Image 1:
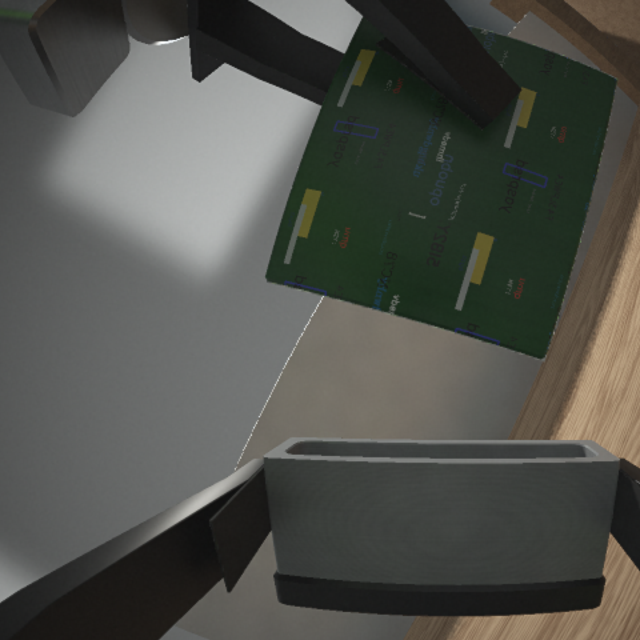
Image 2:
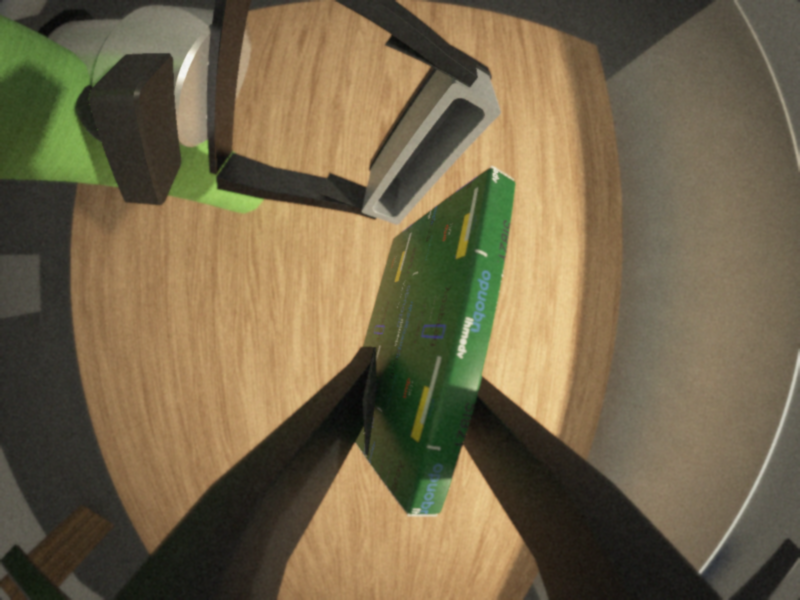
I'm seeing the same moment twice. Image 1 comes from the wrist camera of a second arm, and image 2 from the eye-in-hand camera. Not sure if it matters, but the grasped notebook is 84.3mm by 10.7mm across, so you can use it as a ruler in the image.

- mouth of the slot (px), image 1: (441, 450)
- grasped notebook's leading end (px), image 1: (403, 317)
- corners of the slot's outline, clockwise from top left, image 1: (282, 453), (300, 440), (583, 443), (600, 456)
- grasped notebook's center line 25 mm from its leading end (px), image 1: (428, 235)
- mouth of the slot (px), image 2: (419, 167)
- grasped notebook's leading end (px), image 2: (439, 214)
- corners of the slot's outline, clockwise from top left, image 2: (457, 95), (487, 113), (394, 219), (371, 210)
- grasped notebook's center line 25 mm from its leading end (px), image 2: (425, 270)
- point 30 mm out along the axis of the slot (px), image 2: (417, 211)
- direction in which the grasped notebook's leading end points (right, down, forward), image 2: [0.25, -0.95, 0.18]
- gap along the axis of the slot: 37.4 mm
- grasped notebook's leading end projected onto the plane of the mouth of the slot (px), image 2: (439, 157)
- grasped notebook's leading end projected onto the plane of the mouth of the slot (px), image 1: (403, 445)
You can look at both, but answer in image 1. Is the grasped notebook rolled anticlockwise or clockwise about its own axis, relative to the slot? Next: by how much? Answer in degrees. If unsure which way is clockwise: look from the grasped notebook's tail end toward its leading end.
3 degrees anticlockwise
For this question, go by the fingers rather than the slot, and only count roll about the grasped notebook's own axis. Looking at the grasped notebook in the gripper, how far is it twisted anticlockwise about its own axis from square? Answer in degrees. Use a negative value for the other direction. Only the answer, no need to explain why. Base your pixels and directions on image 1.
-21
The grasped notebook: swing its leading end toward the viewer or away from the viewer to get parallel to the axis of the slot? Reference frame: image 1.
toward
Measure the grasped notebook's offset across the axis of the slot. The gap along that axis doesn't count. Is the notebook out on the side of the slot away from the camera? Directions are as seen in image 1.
Yes
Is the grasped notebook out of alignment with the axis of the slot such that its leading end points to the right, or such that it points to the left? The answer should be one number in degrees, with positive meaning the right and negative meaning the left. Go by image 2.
+11
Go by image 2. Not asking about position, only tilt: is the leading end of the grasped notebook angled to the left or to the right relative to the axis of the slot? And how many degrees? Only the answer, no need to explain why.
11 degrees right
